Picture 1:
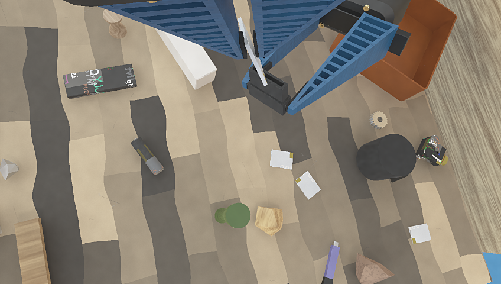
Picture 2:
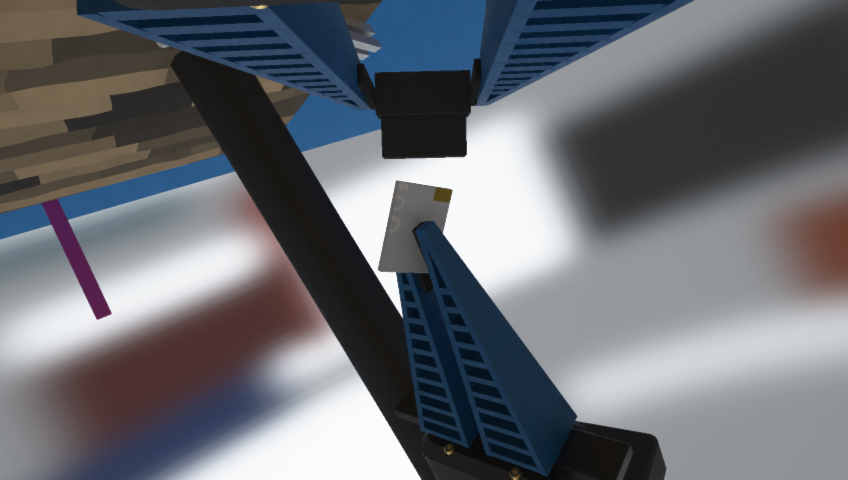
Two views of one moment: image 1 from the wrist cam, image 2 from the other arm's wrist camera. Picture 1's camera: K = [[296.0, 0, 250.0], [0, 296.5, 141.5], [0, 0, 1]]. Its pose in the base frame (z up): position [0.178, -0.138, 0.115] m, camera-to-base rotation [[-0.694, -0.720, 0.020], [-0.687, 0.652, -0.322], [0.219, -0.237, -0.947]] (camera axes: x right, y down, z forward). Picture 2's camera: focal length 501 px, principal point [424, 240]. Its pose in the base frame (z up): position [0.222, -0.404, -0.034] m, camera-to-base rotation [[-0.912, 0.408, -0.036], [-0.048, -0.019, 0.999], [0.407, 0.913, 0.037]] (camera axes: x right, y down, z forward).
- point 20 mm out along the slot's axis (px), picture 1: [265, 54]
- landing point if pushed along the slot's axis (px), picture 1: [263, 81]
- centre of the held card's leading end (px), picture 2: [425, 185]
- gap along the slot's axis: 0.9 cm
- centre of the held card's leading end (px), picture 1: [261, 72]
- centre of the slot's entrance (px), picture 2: [424, 157]
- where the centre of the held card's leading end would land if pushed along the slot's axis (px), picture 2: [424, 158]

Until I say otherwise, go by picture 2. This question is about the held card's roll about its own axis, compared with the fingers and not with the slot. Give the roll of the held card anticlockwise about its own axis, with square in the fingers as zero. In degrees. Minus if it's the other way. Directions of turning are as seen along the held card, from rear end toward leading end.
+10
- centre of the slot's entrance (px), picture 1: [267, 76]
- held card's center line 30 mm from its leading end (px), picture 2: [407, 266]
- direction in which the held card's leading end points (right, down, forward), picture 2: [0.21, -0.96, -0.18]

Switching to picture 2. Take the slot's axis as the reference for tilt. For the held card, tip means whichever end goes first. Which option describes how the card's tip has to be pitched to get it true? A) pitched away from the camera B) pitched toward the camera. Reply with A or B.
A

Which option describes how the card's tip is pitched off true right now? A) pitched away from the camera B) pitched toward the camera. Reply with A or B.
B
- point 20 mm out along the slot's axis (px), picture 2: [426, 216]

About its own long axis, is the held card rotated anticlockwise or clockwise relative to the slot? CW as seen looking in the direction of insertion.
clockwise

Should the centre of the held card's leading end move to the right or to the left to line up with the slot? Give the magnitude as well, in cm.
0.0 cm

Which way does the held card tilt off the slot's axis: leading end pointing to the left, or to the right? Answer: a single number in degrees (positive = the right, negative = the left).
+14

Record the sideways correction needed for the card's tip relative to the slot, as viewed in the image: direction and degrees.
Left, 14°
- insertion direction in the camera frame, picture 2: [-0.03, -1.00, -0.09]

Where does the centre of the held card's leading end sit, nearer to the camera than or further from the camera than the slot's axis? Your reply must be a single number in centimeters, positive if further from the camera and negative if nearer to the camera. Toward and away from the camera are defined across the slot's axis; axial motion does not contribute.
+0.5

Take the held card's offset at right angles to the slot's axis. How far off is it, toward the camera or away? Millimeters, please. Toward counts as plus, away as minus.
-5 mm
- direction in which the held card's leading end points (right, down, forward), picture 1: [0.34, 0.49, 0.80]

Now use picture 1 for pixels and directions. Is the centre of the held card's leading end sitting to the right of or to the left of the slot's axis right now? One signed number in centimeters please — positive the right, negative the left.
-0.3

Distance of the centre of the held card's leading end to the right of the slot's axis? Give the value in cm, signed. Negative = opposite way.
-0.3

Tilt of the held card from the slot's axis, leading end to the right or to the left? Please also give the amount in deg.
right, 14°
